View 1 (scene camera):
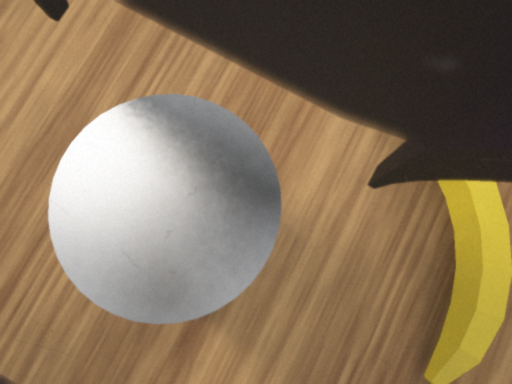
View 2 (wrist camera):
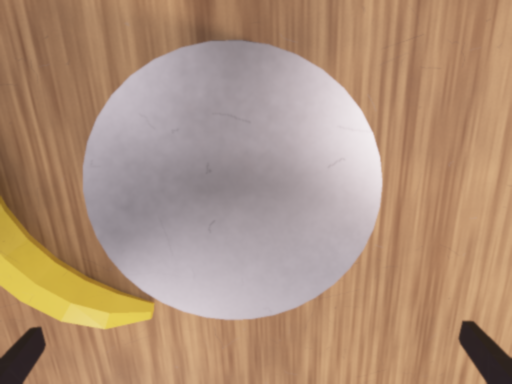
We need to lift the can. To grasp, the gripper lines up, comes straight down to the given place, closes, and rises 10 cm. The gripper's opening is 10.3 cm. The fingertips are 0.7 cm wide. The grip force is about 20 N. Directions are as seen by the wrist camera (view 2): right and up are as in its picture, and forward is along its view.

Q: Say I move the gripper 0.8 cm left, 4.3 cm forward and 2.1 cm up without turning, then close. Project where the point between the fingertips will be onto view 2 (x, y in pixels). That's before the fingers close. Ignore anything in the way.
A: (232, 231)

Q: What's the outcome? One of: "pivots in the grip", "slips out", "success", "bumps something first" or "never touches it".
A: slips out

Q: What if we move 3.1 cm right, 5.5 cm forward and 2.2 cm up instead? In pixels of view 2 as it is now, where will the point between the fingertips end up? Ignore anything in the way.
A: (333, 224)

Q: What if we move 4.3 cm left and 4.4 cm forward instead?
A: (134, 288)

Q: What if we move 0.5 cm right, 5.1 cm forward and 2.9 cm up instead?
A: (267, 206)
